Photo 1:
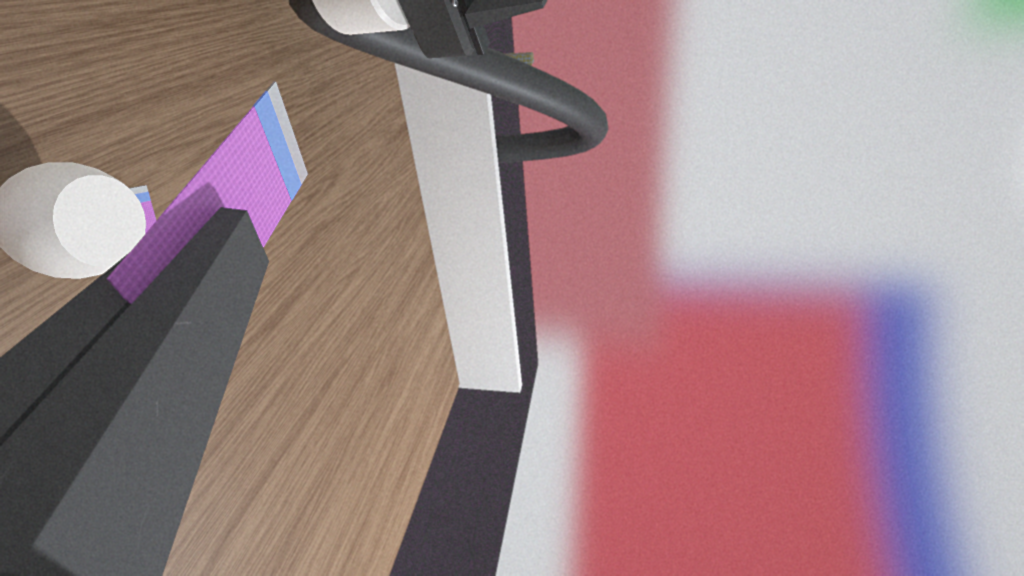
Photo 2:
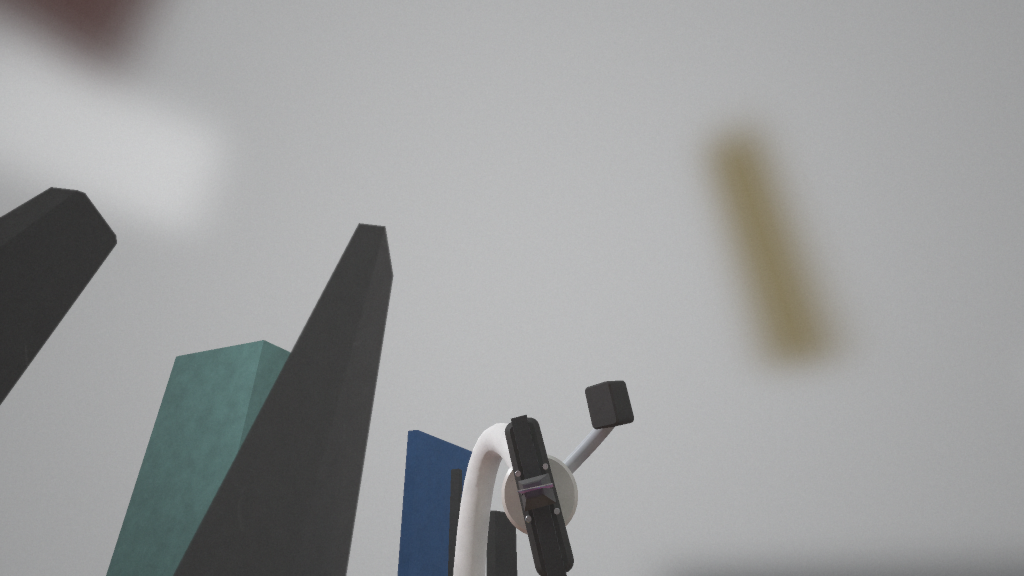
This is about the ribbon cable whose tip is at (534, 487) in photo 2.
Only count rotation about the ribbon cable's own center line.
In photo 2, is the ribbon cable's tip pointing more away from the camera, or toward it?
Toward
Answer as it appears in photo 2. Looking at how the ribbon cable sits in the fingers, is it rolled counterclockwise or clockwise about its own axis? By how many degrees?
2.7° clockwise
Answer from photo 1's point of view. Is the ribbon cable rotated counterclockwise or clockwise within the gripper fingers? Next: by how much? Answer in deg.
2.7° counterclockwise
